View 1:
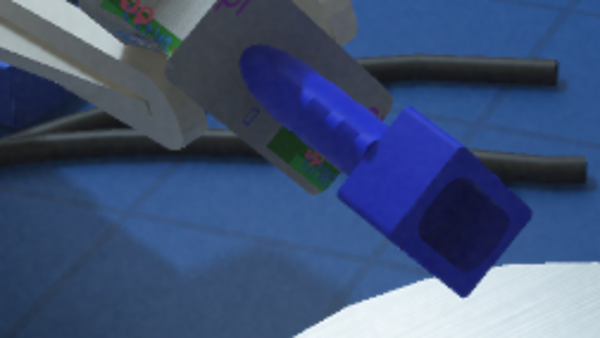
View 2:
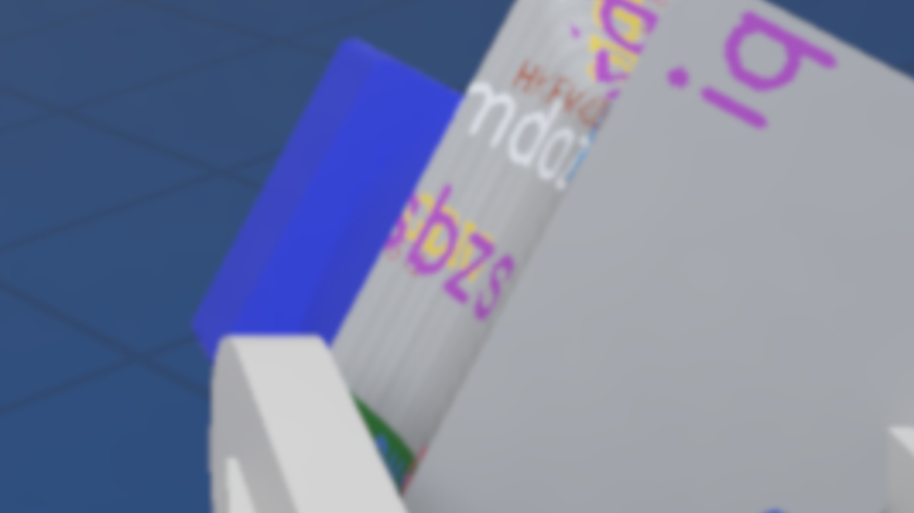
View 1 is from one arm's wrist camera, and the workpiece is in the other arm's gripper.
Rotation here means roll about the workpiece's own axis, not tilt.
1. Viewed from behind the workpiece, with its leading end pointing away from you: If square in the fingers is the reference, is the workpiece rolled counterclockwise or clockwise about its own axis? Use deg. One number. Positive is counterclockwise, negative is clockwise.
-28.2
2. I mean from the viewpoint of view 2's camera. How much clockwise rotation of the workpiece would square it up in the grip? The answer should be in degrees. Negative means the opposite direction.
-28.2
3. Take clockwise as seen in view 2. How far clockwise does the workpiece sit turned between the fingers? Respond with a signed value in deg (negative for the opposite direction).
28.2
